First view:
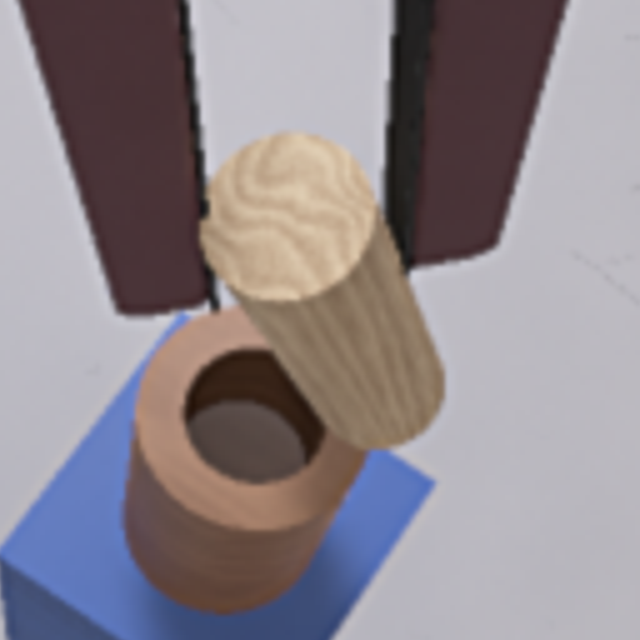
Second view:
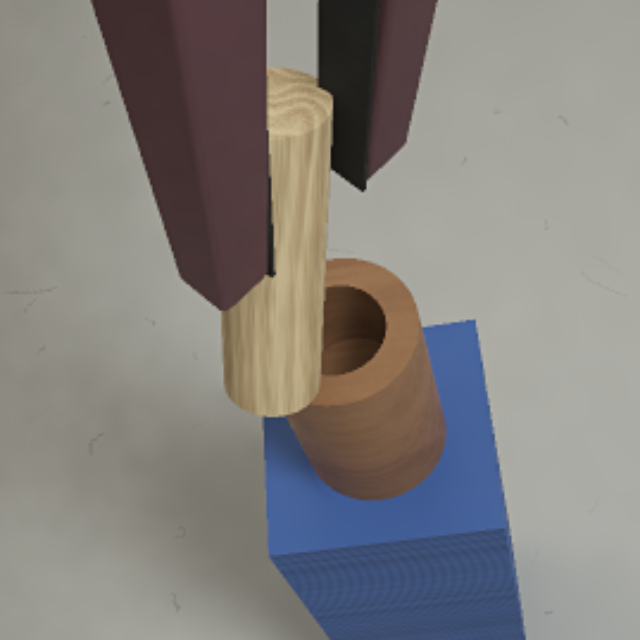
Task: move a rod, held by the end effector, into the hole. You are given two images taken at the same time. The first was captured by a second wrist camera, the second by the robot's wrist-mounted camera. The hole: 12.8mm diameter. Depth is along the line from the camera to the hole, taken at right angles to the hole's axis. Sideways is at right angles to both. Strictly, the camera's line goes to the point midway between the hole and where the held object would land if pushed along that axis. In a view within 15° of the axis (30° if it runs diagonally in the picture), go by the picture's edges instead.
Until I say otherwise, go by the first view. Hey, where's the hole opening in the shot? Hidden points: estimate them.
[255, 414]
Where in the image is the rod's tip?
[379, 385]
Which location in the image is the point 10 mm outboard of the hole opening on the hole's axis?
[269, 374]
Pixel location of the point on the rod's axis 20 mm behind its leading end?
[339, 313]
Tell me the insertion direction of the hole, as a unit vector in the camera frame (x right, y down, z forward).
[-0.15, 0.31, 0.94]
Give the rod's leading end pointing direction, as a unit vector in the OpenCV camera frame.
[0.18, 0.23, 0.95]
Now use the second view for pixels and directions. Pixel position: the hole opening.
[335, 329]
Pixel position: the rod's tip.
[272, 379]
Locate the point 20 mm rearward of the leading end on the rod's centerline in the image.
[272, 257]
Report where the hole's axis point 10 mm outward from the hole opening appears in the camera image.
[319, 289]
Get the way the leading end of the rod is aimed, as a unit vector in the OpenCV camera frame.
[-0.02, 0.68, 0.73]
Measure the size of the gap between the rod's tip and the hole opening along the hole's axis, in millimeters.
3
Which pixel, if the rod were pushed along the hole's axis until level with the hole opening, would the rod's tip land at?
[278, 391]
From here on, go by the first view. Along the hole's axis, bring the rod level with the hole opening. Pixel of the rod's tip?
[373, 398]
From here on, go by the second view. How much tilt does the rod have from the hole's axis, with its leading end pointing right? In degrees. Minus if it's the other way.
-17
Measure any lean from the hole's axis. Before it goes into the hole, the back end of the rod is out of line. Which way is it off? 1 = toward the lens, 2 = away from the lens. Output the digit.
2
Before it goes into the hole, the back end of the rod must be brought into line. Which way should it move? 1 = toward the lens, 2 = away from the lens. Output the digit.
1
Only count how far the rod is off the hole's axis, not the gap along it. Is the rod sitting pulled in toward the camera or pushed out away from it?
Pulled in toward the camera, 5 mm.
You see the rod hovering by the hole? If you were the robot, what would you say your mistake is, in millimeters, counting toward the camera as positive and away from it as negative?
+5 mm
